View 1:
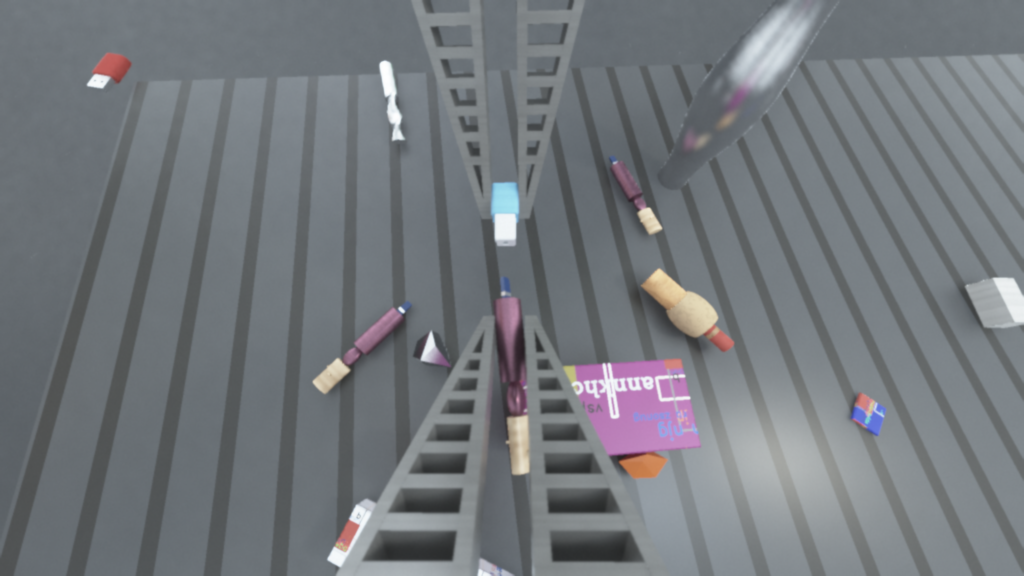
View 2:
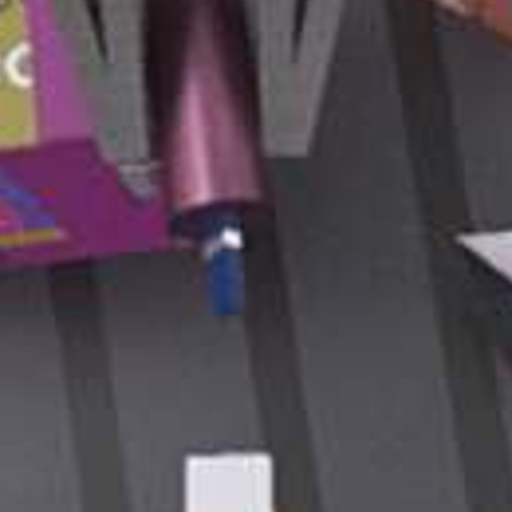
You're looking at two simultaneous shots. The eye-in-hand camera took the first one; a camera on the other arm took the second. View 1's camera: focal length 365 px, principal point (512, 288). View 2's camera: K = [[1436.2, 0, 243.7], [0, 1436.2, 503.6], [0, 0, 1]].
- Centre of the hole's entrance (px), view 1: (505, 242)
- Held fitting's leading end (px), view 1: (504, 277)
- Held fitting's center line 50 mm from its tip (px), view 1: (516, 405)
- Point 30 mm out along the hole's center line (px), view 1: (506, 313)
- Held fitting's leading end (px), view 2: (229, 312)
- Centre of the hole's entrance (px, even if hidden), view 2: (230, 470)
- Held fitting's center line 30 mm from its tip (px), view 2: (197, 39)
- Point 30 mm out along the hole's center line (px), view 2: (225, 203)
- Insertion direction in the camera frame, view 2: [0.02, 0.96, -0.27]
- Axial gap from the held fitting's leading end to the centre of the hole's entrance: 0.0157 m
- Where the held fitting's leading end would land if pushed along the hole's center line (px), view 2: (232, 458)
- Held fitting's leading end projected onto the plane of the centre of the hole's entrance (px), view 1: (504, 240)

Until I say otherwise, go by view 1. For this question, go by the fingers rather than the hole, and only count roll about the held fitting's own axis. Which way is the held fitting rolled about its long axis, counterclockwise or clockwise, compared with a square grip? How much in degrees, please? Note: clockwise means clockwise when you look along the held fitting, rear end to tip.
Unclear from this view: probably between 21° counterclockwise and 65° counterclockwise. I'd look again from closer, or from another side.

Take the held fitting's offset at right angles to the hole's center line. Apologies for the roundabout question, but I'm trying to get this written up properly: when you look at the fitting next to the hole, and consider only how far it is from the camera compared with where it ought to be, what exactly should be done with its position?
Move it farther from the camera

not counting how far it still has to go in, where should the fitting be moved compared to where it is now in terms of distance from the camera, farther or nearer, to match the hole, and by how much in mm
farther, 4.0 mm

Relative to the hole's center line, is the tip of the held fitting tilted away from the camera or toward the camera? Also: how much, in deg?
Away, 7°

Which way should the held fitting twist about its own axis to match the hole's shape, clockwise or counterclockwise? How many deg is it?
Unclear from this view: somewhere between 62° clockwise and 18° clockwise. A closer look or another angle would help.

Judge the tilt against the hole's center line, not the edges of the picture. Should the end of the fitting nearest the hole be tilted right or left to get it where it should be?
right

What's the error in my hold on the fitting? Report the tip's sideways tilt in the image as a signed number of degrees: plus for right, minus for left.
-5°

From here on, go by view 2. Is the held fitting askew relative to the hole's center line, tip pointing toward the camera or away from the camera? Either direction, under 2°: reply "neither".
Away
